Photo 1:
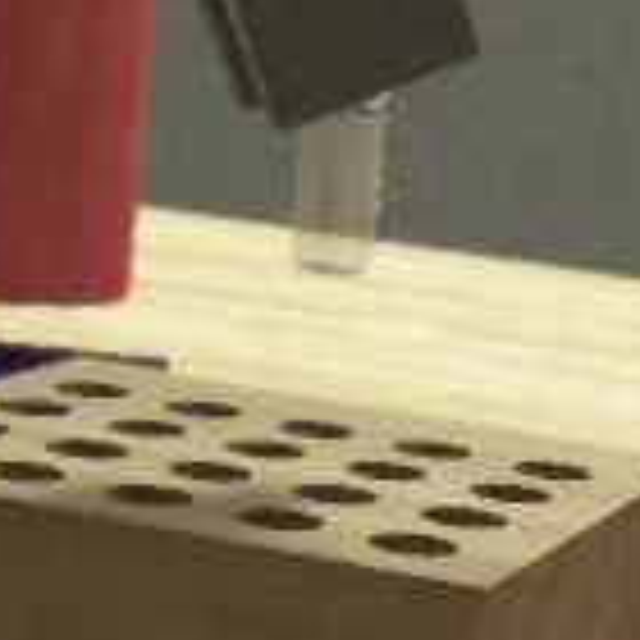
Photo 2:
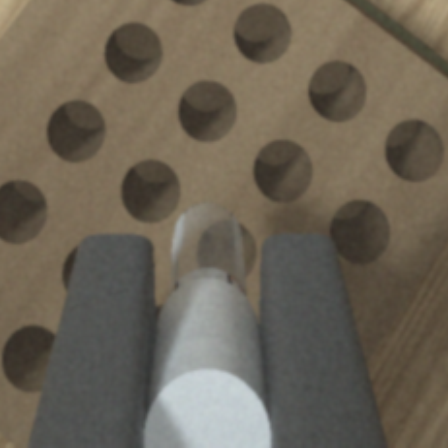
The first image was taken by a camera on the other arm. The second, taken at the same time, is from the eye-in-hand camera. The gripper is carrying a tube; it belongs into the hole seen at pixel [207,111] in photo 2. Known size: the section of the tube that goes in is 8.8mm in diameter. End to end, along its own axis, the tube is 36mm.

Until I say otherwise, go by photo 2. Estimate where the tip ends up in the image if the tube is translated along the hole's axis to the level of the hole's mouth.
(207, 169)
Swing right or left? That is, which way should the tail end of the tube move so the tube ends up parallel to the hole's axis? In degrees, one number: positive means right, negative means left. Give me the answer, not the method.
0
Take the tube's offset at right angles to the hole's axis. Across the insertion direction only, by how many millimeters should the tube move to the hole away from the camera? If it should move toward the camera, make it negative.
-8.6 mm
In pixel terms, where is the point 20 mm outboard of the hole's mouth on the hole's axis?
(207, 157)
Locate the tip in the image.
(207, 235)
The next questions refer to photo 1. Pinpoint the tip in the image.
(329, 269)
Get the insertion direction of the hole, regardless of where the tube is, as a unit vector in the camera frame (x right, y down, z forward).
[-0.11, 0.98, 0.19]
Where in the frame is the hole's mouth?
(386, 471)
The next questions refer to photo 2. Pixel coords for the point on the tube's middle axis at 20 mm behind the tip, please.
(207, 326)
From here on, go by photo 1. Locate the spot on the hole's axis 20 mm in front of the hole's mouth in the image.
(403, 295)
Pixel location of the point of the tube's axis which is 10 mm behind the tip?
(338, 179)
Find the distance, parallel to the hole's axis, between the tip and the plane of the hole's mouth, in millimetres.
22.5 mm
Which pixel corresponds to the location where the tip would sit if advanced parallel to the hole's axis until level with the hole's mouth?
(311, 468)
